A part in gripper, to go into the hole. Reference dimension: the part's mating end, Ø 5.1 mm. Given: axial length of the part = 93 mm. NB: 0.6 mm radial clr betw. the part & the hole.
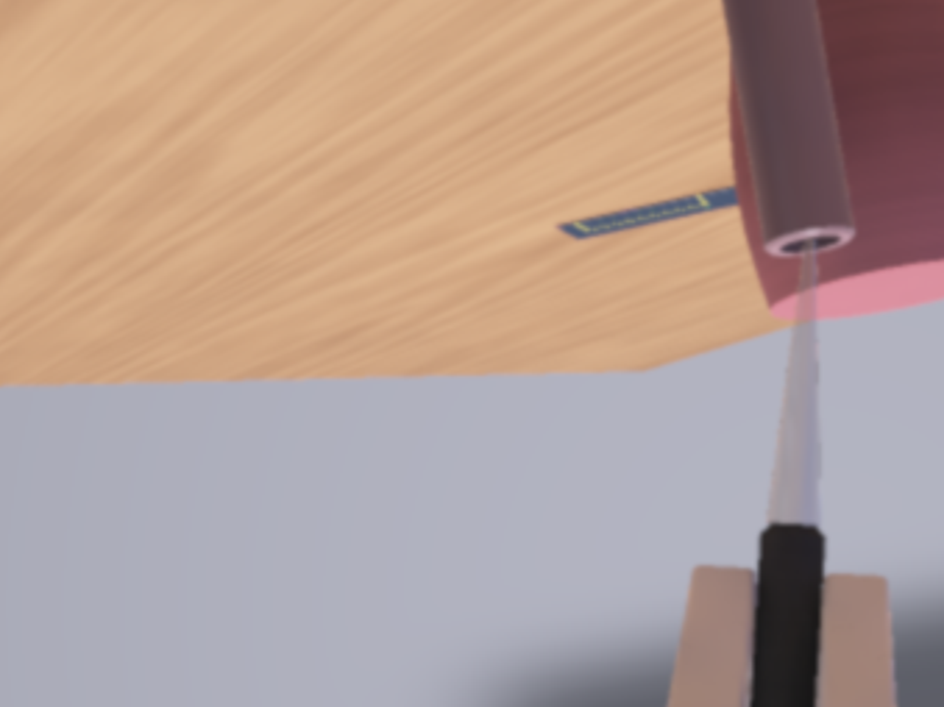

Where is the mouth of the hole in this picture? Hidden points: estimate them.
(810, 244)

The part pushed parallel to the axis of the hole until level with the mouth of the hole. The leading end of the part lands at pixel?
(807, 221)

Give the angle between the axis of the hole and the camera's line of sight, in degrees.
78

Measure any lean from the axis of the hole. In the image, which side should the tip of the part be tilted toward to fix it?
Left

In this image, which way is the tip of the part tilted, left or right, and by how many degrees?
Right, 13 degrees

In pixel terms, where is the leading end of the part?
(810, 239)

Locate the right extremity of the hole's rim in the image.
(842, 238)

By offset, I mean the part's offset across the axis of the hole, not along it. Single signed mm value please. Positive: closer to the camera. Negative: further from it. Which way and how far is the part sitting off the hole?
9.7

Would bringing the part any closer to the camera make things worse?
Yes

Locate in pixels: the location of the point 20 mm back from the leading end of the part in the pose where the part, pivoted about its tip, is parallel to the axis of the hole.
(847, 454)

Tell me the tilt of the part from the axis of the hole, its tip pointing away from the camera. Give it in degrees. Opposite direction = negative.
+3
